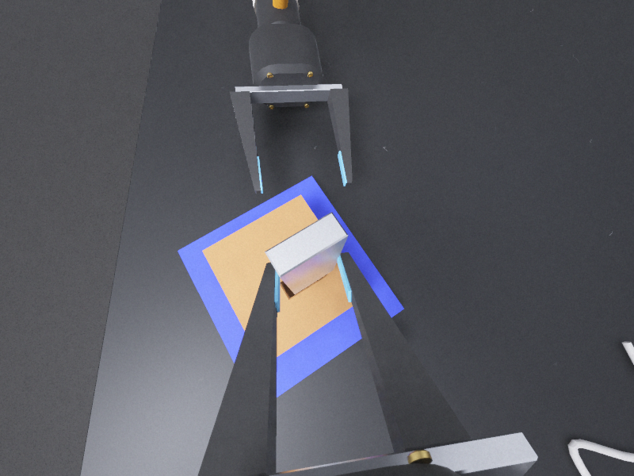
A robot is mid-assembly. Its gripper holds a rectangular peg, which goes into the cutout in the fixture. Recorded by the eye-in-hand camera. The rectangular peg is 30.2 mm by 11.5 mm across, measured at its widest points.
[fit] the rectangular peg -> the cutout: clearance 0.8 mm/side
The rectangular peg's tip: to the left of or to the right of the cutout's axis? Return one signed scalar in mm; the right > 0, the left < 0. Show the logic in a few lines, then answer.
Tip at (309, 275), cutout at (304, 278)
Gap along the axis ≈ 11.5 mm
Pushed straight in, it lands at (309, 277)
Its miss has a component of 5.9 px to the right
Scale that way ≈ 1.4 px/mm
Offset = 5.9 / 1.4 = 4.2 mm
Answer: 4.2

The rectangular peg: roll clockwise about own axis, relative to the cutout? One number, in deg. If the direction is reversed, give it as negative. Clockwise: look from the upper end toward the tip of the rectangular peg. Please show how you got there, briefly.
Across its tip, its midline runs from (291, 286) to (327, 263)
Matched to the cutout, that would run from (291, 286) to (327, 263)
So it's rolled about 0°
Answer: 0

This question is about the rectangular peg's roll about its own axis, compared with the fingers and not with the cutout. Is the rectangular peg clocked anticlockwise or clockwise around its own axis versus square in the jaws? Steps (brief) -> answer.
Across its tip, its midline runs from (291, 286) to (327, 263)
Square in the fingers, that would run from (288, 278) to (330, 272)
So it's rolled about 24° anticlockwise
Answer: Anticlockwise

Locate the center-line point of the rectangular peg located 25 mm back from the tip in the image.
(309, 268)

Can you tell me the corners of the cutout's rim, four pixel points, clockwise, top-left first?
(280, 282), (317, 258), (327, 274), (289, 298)

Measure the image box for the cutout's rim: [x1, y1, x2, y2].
[280, 258, 327, 298]

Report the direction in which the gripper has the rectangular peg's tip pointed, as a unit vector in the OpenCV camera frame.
[-0.01, 0.28, 0.96]

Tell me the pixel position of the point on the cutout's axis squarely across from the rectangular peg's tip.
(303, 275)

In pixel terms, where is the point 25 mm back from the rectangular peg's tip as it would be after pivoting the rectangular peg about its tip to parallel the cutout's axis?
(309, 268)
